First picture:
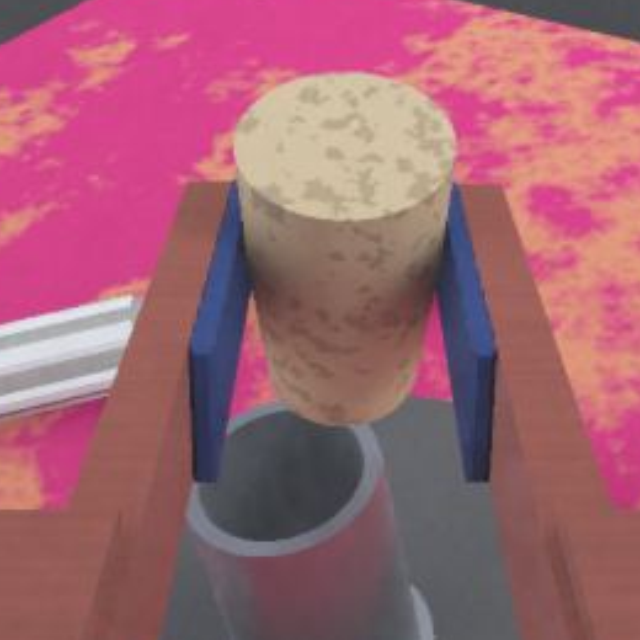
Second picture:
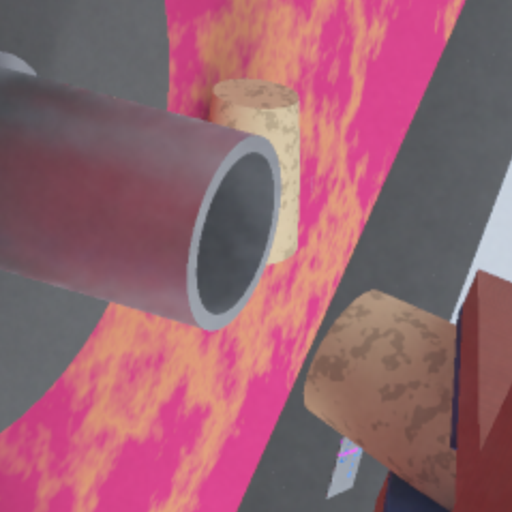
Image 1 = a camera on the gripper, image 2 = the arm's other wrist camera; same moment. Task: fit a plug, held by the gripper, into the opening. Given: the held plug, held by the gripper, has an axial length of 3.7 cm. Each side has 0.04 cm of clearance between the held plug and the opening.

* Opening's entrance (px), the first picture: [281, 471]
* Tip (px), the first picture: [343, 363]
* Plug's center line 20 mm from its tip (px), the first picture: [344, 253]
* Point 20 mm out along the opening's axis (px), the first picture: [249, 360]
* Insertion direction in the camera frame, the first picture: [0.15, 0.84, 0.52]
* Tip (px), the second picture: [346, 351]
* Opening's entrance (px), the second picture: [238, 234]
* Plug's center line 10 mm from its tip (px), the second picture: [408, 386]
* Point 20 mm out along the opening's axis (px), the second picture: [378, 273]
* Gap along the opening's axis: 17.9 mm
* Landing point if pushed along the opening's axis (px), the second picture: [223, 315]
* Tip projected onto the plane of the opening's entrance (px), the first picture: [366, 463]
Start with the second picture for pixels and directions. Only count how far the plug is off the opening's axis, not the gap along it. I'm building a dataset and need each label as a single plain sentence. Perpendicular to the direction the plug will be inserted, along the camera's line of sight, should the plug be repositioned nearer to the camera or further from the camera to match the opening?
It should be repositioned nearer to the camera.
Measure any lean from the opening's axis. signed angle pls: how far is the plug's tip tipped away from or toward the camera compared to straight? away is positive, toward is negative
+6°
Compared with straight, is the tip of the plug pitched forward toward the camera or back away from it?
The tip is pitched back away from the camera.
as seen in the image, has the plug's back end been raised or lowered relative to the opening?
it's been lowered.
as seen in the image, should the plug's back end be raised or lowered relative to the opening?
it should be raised.
